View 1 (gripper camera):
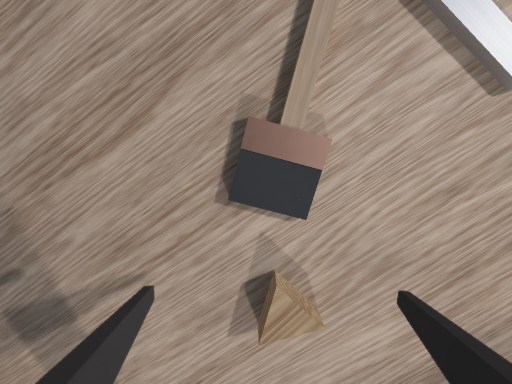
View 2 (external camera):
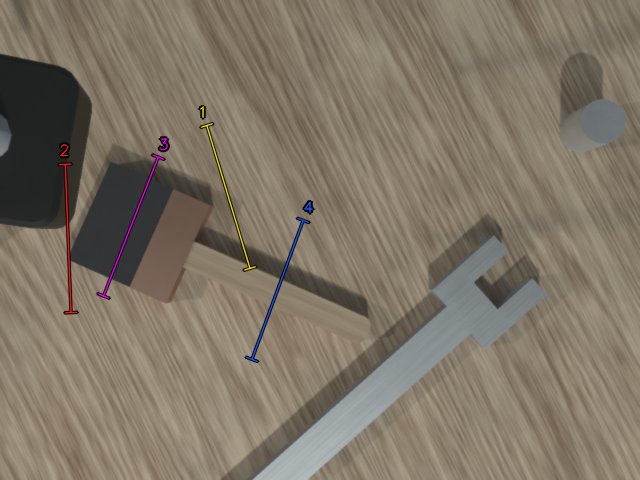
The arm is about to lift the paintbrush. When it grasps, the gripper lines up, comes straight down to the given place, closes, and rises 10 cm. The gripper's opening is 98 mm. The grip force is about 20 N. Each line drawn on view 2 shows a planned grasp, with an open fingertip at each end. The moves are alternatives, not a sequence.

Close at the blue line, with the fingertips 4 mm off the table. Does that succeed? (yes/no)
yes

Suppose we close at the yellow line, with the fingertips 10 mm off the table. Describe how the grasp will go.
A finger hits the paintbrush on the way in.

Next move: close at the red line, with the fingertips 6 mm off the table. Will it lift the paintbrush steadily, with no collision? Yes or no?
No
